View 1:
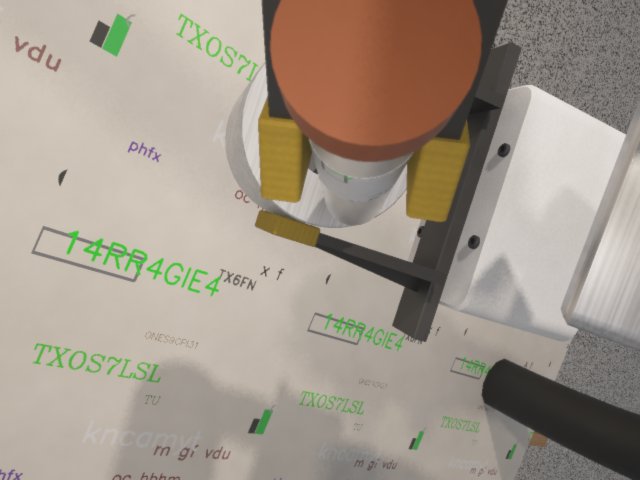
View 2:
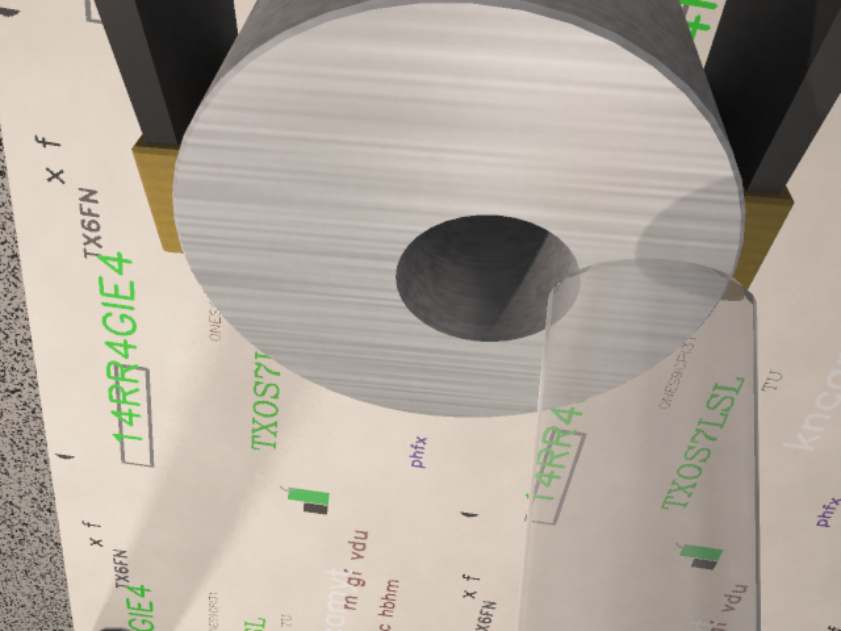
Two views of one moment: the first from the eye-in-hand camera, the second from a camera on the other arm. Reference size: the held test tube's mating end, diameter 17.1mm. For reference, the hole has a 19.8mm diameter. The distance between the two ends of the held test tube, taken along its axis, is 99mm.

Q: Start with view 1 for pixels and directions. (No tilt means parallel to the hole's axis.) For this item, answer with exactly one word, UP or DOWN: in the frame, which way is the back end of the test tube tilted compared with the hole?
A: UP
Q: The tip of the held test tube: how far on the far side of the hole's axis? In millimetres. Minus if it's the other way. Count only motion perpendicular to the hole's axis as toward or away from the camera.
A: 3.2
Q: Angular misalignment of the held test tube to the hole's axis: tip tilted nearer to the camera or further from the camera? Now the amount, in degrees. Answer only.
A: 17.6° further
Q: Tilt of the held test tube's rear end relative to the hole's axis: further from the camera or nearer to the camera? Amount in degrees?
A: 17.6° nearer
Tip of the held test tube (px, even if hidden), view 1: (354, 196)
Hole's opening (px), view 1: (329, 143)
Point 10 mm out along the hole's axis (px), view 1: (339, 141)
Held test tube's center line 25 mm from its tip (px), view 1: (356, 181)
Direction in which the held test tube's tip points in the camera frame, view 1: [0.05, 0.07, 1.00]
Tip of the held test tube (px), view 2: (648, 296)
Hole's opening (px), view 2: (486, 284)
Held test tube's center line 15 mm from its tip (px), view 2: (640, 469)
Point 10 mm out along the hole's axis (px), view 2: (484, 359)
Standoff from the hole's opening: 8.9 mm
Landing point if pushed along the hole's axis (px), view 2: (636, 228)
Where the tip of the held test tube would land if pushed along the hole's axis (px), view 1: (344, 196)
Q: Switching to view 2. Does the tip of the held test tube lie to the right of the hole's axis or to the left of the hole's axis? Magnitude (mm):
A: 15.2 mm right
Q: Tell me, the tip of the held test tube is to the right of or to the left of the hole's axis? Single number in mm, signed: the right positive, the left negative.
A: 15.2
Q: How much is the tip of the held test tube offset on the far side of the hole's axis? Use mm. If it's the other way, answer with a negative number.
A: -6.5
